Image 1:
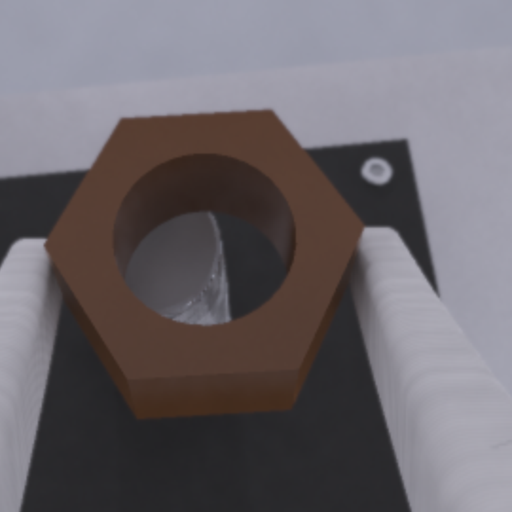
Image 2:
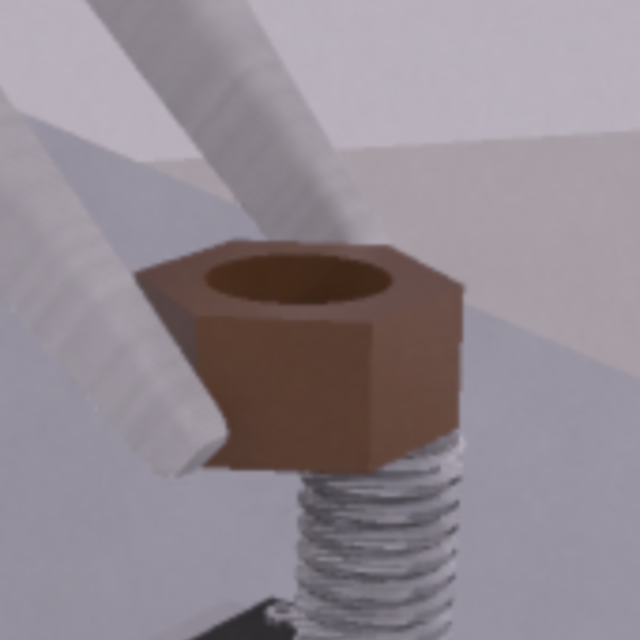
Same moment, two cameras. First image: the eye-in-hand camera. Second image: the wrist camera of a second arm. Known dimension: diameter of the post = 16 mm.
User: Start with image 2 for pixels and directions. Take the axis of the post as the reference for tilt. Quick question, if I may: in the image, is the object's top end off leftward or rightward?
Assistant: It is off 2.2° leftward.
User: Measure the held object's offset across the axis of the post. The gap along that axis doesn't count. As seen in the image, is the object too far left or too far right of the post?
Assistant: Too far left
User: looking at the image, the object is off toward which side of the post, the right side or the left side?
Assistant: the left side
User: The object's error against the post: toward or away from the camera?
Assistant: Toward
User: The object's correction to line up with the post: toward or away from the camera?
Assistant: Away
